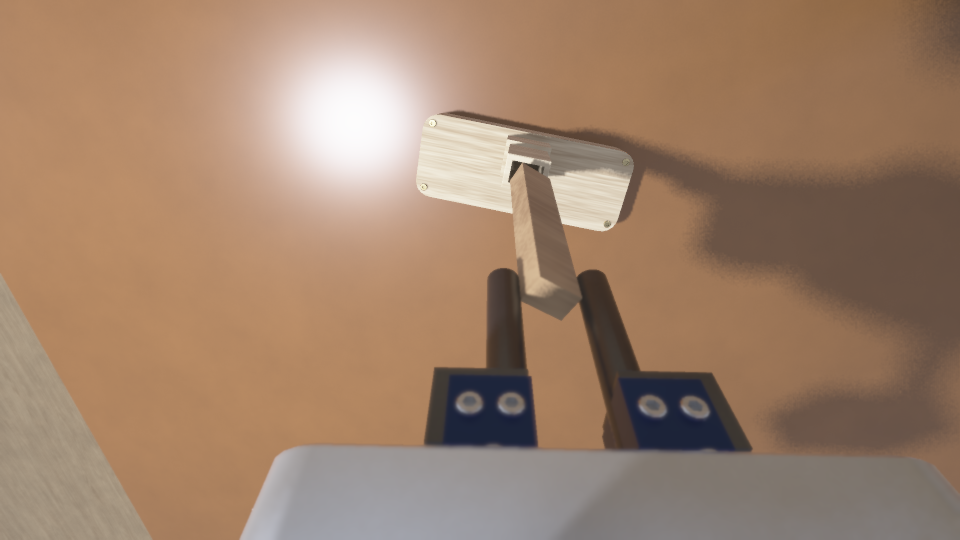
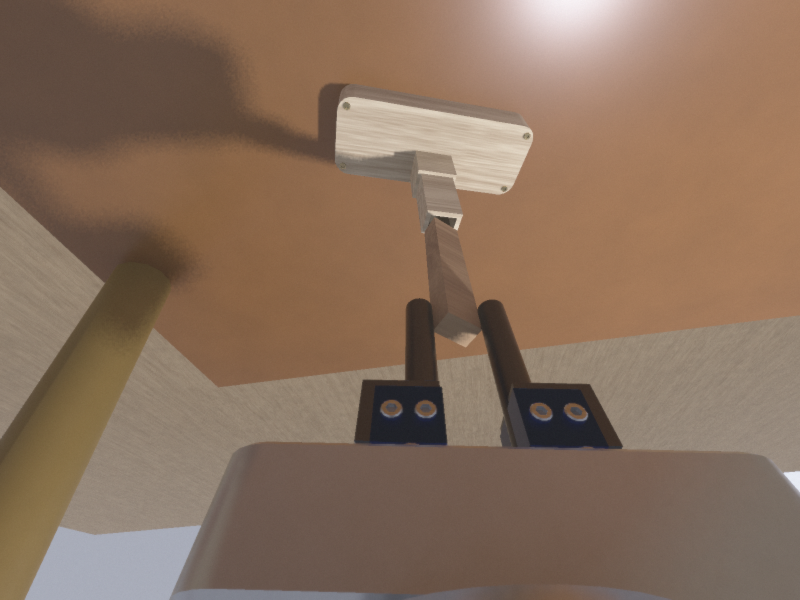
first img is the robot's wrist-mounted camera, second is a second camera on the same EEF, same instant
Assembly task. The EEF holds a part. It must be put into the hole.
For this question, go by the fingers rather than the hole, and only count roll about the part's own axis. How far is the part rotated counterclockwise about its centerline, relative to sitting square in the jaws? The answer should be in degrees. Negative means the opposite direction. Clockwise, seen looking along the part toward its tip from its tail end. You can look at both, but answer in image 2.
-30

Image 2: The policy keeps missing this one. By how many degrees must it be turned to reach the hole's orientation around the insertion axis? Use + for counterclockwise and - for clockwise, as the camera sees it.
21°

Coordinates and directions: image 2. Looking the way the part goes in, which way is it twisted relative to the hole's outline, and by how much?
Clockwise, 21°

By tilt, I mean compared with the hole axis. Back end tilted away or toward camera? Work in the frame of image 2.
toward

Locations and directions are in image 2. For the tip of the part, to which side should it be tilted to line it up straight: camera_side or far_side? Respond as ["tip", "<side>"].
["tip", "camera_side"]

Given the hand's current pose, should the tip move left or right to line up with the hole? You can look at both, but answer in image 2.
right

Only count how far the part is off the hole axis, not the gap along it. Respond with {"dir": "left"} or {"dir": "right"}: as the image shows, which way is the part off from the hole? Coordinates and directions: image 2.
{"dir": "left"}

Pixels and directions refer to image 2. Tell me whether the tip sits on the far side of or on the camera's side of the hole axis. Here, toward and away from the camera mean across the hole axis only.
camera's side

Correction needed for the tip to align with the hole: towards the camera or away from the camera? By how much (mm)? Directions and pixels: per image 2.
away, 1 mm
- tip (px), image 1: (529, 179)
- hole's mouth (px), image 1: (526, 174)
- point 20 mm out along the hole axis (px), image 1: (526, 182)
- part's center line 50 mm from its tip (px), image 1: (540, 237)
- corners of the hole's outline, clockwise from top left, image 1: (512, 160), (544, 166), (539, 188), (507, 182)
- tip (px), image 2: (440, 231)
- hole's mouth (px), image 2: (441, 224)
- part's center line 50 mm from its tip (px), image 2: (448, 279)
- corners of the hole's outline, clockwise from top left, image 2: (431, 215), (457, 218), (452, 233), (426, 230)
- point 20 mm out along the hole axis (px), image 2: (446, 247)
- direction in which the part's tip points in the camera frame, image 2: [0.02, -0.57, 0.82]
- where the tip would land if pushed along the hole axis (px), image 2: (438, 222)
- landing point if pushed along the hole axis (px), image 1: (529, 176)
